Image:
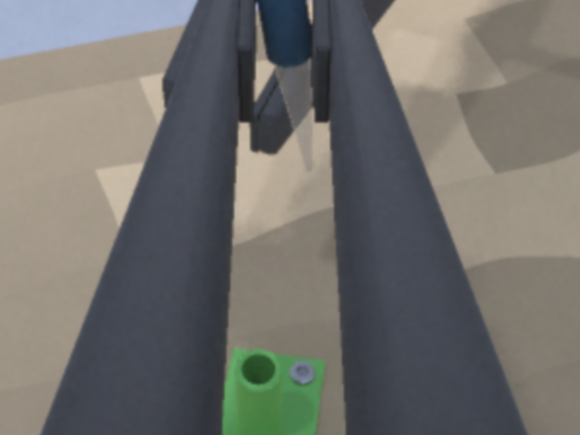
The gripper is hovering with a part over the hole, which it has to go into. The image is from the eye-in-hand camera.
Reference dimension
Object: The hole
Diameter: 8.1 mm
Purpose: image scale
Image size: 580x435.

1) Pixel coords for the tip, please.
(309, 169)

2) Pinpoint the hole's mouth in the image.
(258, 369)

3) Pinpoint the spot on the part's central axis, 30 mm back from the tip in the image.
(286, 29)

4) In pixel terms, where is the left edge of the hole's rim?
(241, 368)

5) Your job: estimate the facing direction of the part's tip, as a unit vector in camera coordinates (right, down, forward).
[0.15, 0.89, 0.44]

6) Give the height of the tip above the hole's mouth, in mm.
72 mm

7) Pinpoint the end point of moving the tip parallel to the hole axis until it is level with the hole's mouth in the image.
(301, 379)

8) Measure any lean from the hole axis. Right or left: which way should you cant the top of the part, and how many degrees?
Right, 9 degrees

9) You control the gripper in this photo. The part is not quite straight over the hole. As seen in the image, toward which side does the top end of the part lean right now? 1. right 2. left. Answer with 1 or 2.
2

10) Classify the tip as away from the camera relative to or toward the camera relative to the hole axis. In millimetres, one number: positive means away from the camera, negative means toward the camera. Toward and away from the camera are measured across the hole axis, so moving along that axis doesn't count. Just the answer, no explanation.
-3

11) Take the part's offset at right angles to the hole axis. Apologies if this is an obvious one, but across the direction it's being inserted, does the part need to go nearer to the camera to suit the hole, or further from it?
further

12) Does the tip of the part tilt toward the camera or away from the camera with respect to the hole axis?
toward

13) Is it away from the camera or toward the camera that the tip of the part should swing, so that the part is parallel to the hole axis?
away

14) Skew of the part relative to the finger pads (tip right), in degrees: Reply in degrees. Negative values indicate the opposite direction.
8
